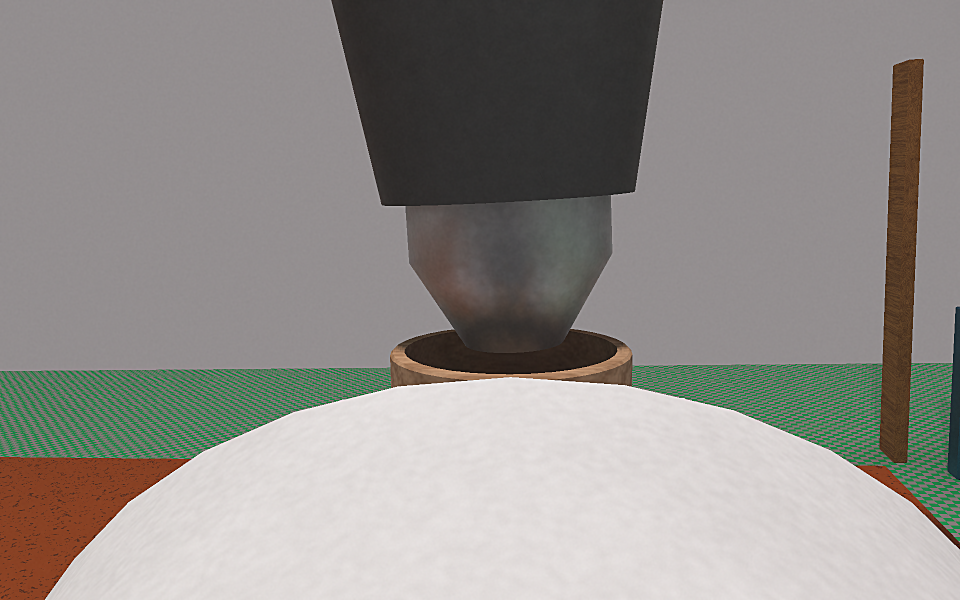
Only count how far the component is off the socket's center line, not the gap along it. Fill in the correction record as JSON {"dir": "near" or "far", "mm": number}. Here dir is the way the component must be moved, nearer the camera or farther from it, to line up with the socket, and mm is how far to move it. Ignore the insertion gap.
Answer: {"dir": "near", "mm": 2.2}

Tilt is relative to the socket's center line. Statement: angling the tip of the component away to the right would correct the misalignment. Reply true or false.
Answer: false

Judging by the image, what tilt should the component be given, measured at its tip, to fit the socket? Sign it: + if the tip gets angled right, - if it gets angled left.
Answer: -2°

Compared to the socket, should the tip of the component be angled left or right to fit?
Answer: Left.
